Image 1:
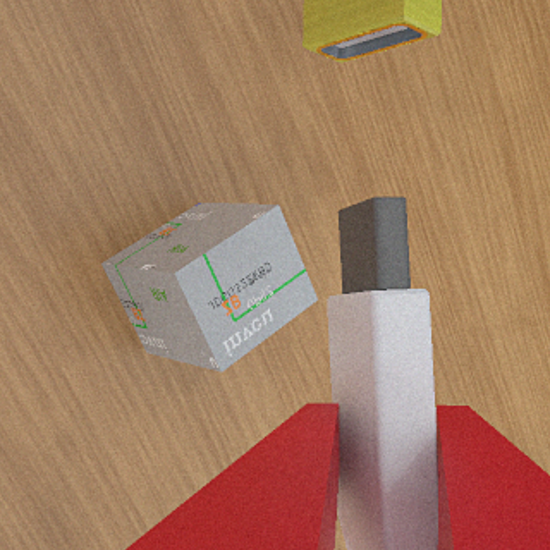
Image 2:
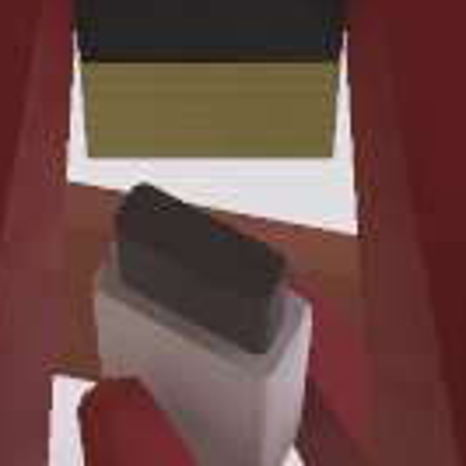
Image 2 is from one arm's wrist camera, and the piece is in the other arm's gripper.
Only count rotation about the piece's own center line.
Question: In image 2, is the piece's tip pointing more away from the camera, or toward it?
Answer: Toward
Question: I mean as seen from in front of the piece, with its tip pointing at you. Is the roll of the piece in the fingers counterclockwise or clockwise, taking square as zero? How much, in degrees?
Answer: 22.6° counterclockwise
